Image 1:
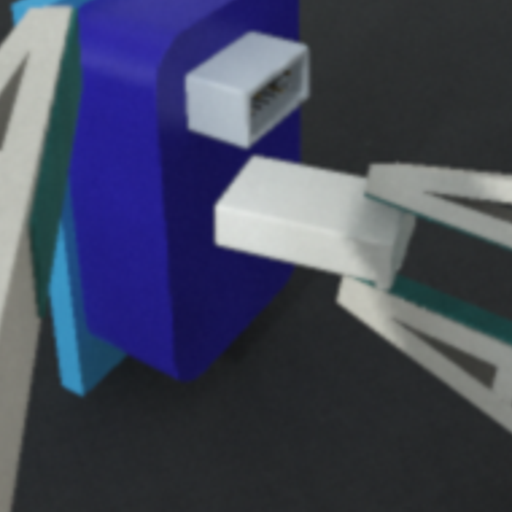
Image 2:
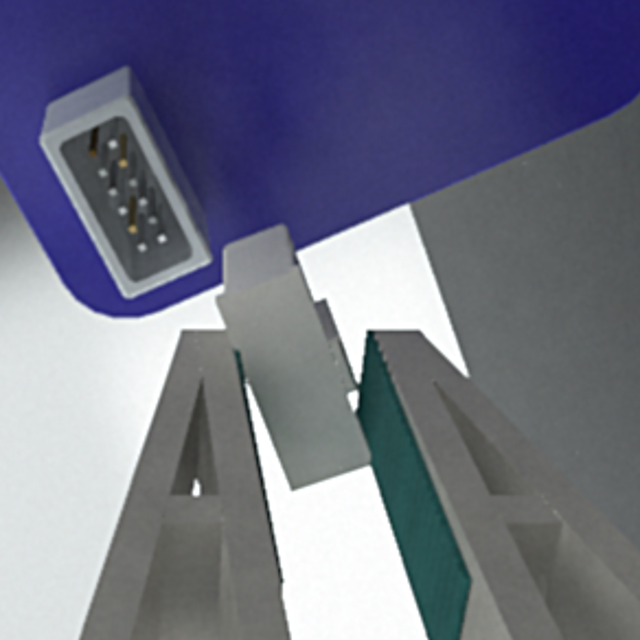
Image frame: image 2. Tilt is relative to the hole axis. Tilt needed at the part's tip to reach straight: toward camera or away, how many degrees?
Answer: Toward, 12.7°
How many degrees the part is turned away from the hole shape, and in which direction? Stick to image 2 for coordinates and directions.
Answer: 3.5° clockwise
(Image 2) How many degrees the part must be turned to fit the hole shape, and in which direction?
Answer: 3.5° counterclockwise
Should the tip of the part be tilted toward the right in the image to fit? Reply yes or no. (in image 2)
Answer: no
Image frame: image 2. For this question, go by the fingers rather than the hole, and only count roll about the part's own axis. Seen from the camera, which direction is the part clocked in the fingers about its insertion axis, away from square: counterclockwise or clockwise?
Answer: counterclockwise
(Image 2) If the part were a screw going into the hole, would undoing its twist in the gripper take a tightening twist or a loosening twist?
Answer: It would take a tightening twist of 22.4 degrees.
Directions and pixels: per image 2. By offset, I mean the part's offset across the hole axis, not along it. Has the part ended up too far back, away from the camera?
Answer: Yes
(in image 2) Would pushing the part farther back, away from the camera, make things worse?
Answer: Yes
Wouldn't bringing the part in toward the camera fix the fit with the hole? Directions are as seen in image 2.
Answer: Yes
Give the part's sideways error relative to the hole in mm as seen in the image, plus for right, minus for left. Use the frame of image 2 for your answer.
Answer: +15 mm
